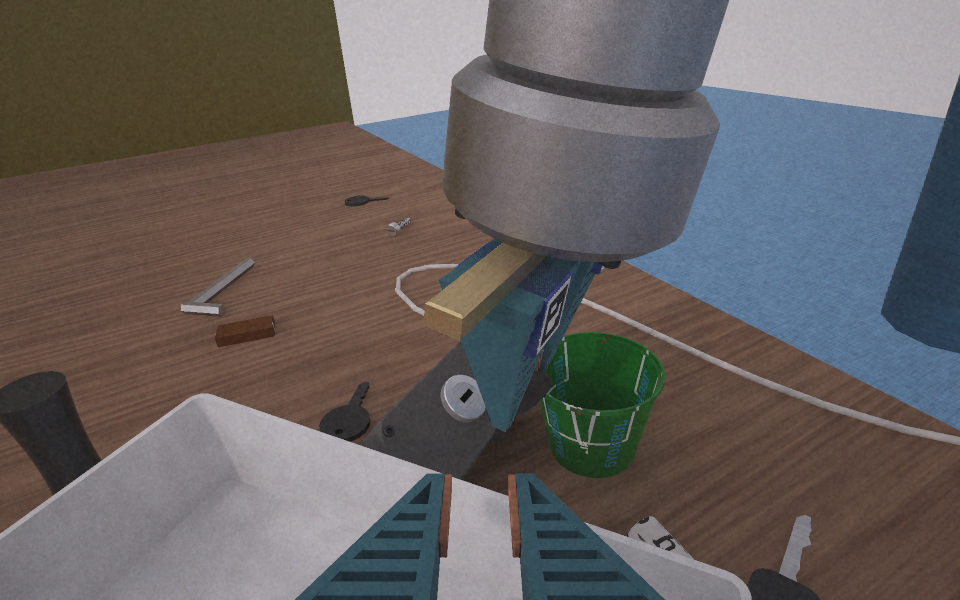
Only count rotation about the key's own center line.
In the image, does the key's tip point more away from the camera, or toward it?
Away
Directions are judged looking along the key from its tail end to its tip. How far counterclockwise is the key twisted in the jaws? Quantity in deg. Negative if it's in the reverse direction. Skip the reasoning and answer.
-28
